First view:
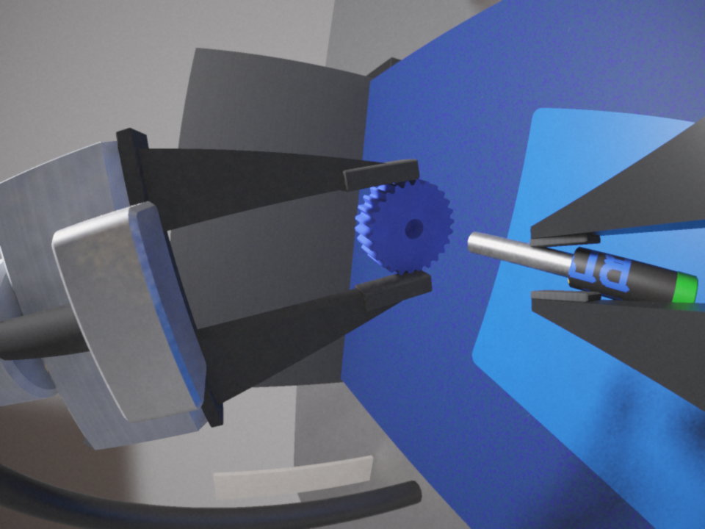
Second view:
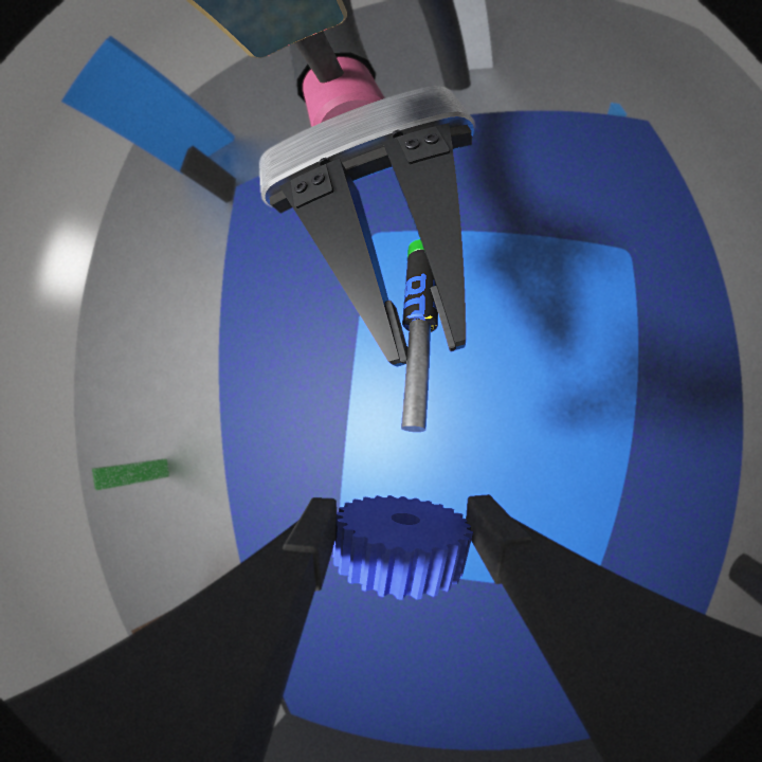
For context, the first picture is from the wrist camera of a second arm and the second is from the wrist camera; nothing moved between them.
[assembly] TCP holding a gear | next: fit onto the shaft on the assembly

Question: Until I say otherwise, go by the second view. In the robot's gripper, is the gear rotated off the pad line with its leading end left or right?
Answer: right
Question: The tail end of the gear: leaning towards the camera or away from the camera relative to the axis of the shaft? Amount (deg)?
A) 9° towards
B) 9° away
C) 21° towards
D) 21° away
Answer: D
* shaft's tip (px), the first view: (473, 242)
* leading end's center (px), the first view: (414, 229)
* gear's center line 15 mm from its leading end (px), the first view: (397, 220)
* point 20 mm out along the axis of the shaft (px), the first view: (429, 232)
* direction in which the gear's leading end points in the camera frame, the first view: [0.35, 0.34, -0.87]
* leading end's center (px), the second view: (405, 518)
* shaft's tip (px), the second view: (413, 429)
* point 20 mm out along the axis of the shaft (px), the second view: (408, 492)
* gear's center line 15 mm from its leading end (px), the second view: (398, 560)
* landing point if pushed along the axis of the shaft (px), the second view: (413, 429)
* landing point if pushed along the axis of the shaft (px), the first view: (473, 242)
